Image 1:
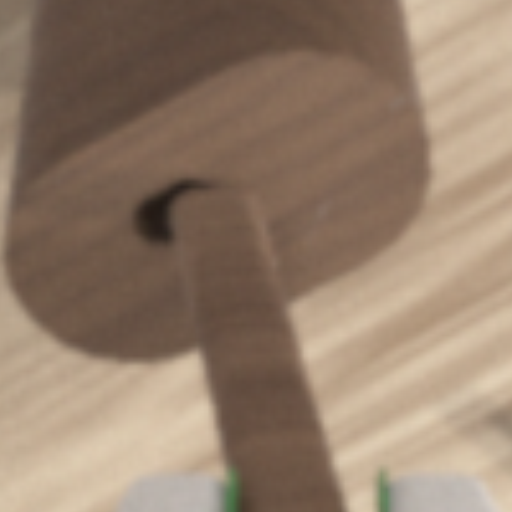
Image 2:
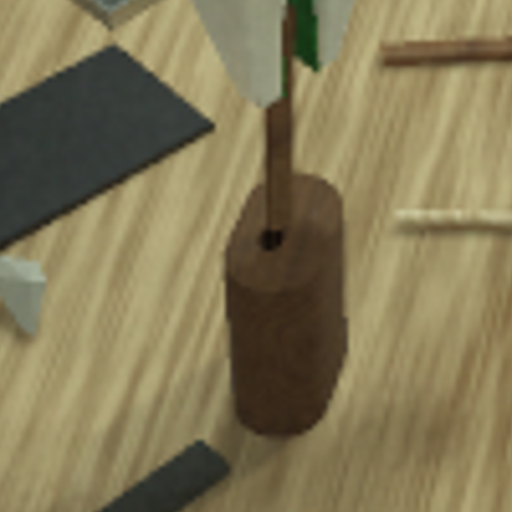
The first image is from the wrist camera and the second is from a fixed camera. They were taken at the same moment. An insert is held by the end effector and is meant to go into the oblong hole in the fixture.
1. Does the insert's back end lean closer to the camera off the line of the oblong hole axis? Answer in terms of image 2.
no

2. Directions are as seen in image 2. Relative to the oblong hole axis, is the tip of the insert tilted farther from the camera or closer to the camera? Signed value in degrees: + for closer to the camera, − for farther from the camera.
7

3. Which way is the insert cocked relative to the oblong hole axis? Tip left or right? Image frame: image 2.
left

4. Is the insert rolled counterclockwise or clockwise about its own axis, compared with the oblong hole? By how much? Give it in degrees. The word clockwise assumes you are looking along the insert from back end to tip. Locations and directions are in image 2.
31° clockwise

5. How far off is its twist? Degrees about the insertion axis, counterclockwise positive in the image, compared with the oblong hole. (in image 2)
-31

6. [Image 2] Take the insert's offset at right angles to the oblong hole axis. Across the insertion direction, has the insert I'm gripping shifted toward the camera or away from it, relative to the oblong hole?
It has shifted away from the camera.

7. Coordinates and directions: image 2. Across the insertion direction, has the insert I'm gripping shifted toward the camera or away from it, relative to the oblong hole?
It has shifted away from the camera.
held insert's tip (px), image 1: [214, 212]
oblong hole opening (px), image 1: [174, 214]
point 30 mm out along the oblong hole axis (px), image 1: [173, 435]
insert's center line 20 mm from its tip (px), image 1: [246, 337]
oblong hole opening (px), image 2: [271, 237]
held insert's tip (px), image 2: [279, 222]
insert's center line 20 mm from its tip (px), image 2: [279, 151]
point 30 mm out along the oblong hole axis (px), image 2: [267, 141]
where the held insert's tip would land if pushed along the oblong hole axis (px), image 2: [279, 227]
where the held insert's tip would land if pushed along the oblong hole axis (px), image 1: [214, 201]

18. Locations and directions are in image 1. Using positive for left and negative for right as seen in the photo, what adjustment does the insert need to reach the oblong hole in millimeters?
+3.5 mm

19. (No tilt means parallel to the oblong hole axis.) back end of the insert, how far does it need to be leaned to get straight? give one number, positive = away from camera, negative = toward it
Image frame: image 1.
+4°
